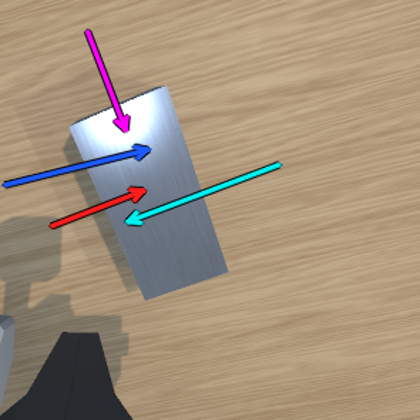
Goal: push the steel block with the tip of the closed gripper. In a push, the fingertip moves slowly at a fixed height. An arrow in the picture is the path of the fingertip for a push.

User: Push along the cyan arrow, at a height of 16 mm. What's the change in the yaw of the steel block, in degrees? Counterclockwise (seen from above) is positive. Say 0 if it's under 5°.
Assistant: -37

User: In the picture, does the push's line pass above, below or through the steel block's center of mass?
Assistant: Below it

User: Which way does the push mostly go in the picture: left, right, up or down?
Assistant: left
